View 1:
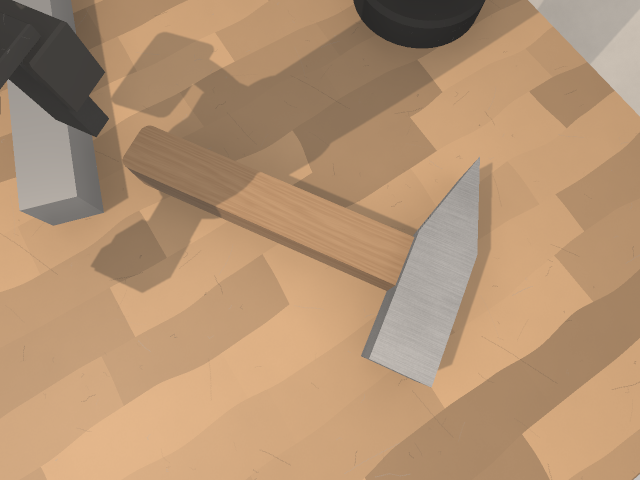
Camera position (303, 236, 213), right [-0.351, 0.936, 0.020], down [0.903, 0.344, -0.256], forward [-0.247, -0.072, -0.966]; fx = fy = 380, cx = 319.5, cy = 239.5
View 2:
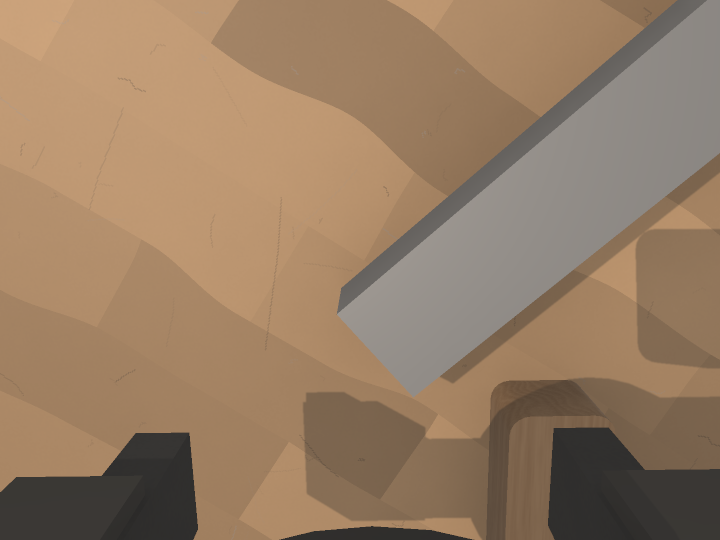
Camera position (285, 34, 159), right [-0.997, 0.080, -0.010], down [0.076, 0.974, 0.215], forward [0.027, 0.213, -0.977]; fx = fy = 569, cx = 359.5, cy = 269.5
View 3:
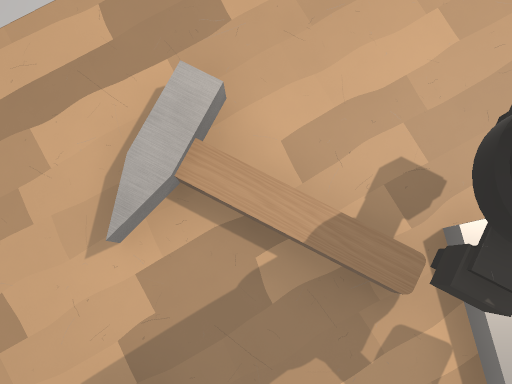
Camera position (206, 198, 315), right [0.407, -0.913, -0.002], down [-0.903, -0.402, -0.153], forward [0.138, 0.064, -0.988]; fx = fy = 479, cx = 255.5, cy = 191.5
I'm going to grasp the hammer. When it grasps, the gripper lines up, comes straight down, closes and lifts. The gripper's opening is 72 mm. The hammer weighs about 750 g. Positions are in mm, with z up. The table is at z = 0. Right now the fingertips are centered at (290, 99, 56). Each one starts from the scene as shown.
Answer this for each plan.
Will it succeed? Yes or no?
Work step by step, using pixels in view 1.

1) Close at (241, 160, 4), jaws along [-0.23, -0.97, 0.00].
Open fingertips: (180, 158) and (279, 222)
Their height above the table: 4 mm
Way in: a finger hits the hammer at (142, 148).
Answer: No

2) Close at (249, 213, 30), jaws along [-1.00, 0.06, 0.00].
Open fingertips: (278, 285) and (337, 161)
Their height above the table: 30 mm
Way in: clear.
Between the pads: nothing. They close 7 mm short of it.
Answer: No
